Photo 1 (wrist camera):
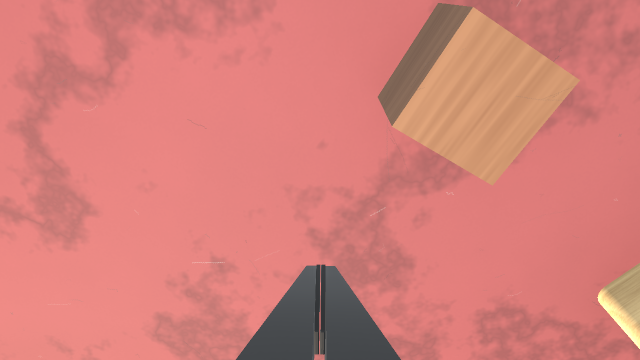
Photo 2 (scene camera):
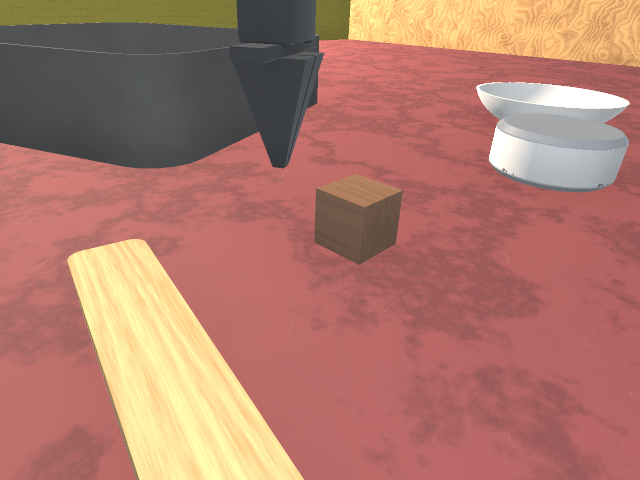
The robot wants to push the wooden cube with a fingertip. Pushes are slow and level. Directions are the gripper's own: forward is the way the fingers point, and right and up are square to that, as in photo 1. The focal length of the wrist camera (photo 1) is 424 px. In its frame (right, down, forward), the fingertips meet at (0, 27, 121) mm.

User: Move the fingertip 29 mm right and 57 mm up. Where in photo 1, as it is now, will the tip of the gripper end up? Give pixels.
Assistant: (448, 73)

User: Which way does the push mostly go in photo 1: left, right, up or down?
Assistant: up

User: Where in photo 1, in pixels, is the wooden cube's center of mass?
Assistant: (464, 89)

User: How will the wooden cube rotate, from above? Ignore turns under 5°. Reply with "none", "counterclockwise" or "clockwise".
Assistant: clockwise
